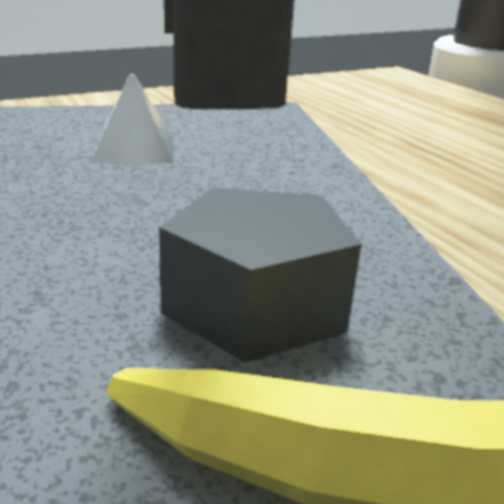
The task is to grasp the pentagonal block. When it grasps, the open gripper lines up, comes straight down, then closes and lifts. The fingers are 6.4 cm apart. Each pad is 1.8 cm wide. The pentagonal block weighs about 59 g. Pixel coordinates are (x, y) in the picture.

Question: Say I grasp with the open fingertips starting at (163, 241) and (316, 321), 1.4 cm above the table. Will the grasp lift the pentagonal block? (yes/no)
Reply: yes
